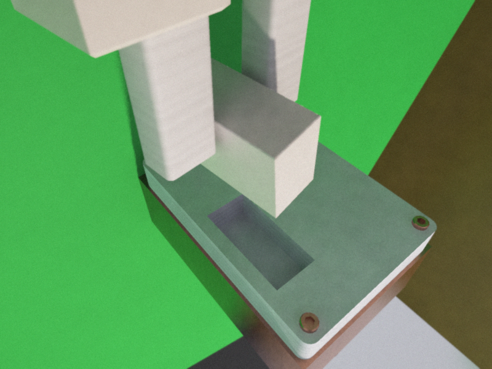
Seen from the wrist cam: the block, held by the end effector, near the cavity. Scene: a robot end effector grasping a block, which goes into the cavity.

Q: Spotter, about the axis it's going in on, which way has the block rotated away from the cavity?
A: Counterclockwise

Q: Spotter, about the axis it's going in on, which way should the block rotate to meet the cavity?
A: Clockwise

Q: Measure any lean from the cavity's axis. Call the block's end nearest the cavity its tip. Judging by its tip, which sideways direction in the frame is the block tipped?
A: Right

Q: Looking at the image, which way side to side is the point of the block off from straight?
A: Right

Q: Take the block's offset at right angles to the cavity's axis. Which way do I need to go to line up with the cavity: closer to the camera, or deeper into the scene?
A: Deeper into the scene.

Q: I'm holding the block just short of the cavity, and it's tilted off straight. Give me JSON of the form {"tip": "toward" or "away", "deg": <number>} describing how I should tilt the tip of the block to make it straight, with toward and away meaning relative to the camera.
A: {"tip": "toward", "deg": 8}

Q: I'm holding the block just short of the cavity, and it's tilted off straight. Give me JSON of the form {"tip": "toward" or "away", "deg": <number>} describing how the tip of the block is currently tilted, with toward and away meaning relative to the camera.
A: {"tip": "away", "deg": 8}

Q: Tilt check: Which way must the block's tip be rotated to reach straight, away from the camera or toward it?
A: The tip must be rotated 8° toward the camera.

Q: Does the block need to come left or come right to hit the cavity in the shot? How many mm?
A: Right, 5.8 mm

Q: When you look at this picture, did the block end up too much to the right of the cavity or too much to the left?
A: left

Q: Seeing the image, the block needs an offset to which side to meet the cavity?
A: The right
